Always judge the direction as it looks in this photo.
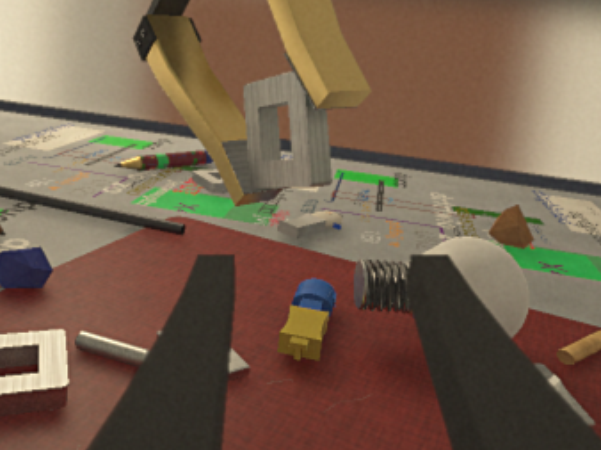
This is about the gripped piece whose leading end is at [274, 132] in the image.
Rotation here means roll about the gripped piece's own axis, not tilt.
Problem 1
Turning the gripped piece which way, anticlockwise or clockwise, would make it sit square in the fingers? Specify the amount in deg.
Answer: 31° anticlockwise
